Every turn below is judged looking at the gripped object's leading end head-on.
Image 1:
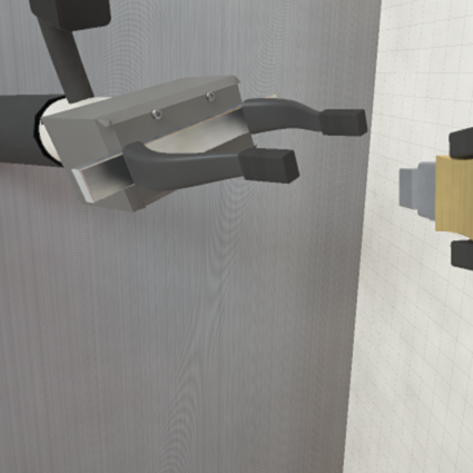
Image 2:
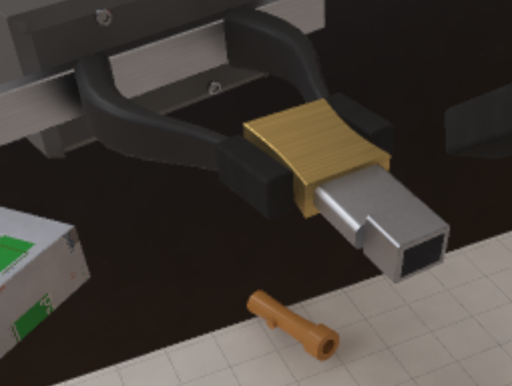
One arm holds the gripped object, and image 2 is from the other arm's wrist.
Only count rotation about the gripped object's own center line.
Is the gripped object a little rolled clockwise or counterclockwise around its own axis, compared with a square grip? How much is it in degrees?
1.2° clockwise
